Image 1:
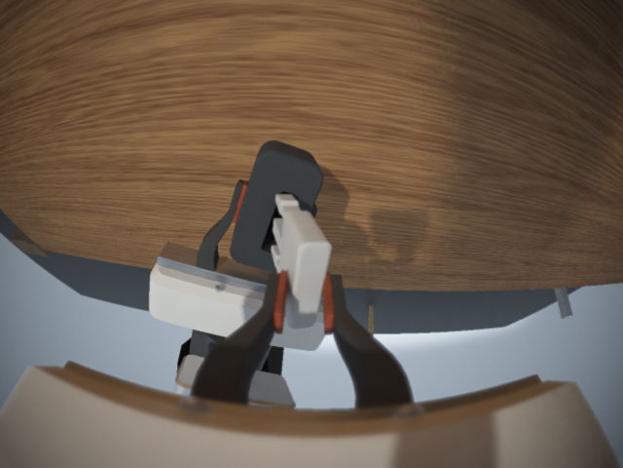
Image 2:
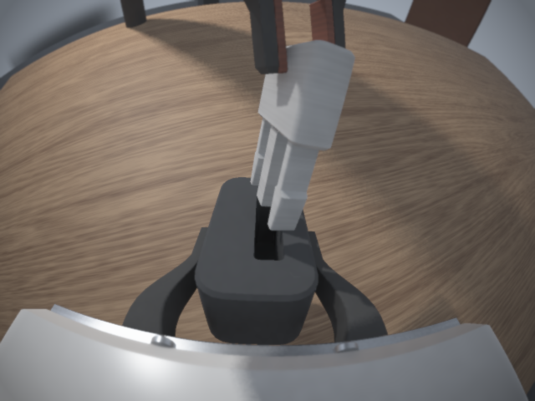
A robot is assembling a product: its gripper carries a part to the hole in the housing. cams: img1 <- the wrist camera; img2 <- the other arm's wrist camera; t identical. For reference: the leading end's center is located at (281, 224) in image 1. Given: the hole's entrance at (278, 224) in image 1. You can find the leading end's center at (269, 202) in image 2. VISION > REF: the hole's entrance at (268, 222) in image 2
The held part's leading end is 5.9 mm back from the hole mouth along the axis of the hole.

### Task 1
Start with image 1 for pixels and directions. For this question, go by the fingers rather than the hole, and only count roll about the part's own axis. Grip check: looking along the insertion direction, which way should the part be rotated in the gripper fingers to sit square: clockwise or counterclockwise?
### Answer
Counterclockwise
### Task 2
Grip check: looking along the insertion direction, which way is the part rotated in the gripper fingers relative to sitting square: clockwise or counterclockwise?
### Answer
Clockwise
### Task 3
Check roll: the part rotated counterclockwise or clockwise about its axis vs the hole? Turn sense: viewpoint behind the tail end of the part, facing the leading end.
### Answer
counterclockwise
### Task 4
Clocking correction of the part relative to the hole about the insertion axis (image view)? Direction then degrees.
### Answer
CW 14 deg
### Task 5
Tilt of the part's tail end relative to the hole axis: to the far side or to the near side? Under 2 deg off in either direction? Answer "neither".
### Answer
neither
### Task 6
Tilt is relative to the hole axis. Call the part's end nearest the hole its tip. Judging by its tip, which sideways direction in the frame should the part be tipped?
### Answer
Right
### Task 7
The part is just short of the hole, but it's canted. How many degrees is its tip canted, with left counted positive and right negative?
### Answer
+9°
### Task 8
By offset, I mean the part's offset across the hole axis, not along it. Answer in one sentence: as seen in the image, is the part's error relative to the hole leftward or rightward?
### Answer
Its error is rightward.
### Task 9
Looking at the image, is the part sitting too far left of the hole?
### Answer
No
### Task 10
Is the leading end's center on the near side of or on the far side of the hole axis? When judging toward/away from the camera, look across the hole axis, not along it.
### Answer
near side
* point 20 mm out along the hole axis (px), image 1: (279, 245)
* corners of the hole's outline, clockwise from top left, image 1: (281, 190), (299, 195), (276, 254), (260, 249)
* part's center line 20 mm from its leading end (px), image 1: (290, 247)
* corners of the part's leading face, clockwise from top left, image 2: (250, 181), (269, 182), (295, 230), (270, 230)
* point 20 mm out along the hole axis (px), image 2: (272, 166)
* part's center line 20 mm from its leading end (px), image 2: (283, 143)
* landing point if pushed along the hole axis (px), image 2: (268, 216)
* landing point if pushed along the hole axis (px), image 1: (280, 218)
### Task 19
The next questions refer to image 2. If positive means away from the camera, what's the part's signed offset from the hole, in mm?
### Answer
+3.2 mm
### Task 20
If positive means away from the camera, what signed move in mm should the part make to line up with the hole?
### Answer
-3.2 mm
